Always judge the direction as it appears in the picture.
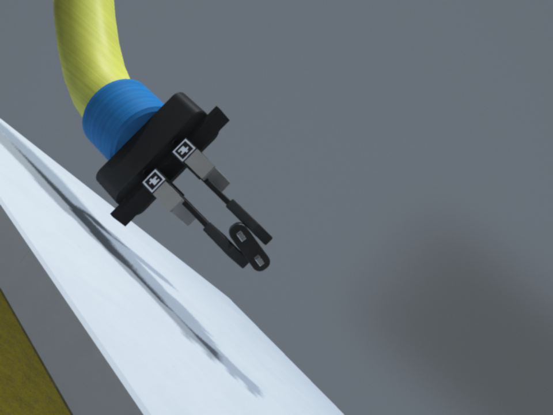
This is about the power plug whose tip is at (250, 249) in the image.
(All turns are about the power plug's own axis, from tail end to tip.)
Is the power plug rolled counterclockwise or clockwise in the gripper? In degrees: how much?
9° clockwise

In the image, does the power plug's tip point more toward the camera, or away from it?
Toward
